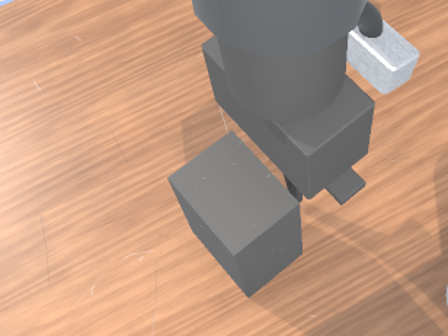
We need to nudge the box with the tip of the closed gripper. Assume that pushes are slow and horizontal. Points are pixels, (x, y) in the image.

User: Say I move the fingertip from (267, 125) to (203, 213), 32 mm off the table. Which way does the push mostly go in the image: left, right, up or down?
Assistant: down

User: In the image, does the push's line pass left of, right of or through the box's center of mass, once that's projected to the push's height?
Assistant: Left of it

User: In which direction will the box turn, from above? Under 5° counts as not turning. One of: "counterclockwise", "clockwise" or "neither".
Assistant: counterclockwise
